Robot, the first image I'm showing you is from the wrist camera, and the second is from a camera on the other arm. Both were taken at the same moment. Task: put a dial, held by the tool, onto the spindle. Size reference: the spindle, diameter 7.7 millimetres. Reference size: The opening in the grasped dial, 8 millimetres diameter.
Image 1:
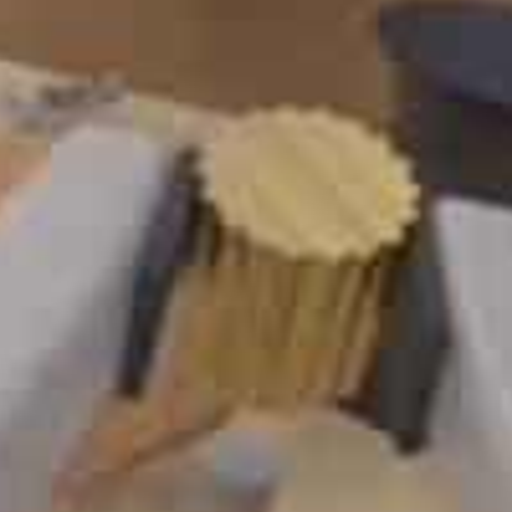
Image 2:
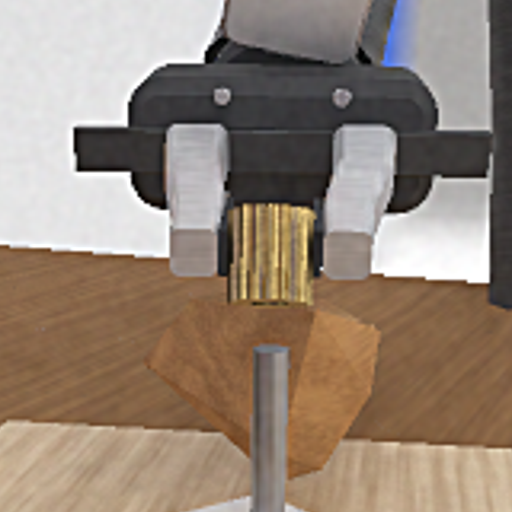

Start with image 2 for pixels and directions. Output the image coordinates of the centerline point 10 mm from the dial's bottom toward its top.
(270, 254)
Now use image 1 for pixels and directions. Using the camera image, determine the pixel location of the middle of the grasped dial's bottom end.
(269, 337)
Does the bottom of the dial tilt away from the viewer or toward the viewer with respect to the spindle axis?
away
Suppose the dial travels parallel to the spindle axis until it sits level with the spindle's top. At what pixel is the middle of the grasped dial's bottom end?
(248, 435)
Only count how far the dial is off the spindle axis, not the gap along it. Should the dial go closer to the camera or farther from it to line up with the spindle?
Closer
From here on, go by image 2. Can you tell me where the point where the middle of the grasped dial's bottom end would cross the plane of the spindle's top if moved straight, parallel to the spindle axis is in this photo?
(268, 352)
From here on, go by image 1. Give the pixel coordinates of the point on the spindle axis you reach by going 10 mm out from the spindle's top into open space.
(260, 361)
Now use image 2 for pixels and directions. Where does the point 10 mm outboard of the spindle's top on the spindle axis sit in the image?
(272, 302)
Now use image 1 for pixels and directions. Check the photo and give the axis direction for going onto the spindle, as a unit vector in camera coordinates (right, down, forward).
[-0.18, 0.87, 0.45]
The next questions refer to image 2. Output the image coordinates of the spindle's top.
(271, 349)
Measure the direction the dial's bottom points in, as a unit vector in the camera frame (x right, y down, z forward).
[-0.02, 1.00, 0.05]
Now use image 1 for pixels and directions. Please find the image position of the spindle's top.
(239, 457)
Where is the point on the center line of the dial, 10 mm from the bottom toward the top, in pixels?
(289, 256)
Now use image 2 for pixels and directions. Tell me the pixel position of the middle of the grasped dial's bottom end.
(269, 303)
